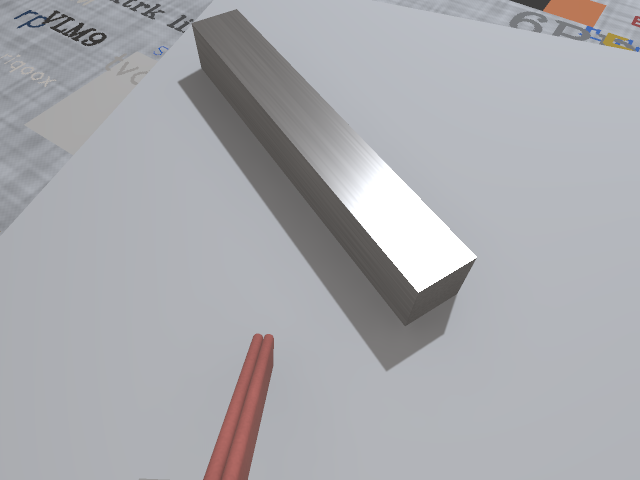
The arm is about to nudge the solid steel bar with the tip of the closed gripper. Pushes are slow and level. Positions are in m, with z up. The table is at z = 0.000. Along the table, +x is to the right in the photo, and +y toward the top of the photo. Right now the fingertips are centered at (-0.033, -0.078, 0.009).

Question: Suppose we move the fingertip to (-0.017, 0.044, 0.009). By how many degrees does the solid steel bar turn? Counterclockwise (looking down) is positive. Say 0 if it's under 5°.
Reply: 0

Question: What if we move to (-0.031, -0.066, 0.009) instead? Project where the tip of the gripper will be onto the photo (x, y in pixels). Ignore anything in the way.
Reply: (268, 319)
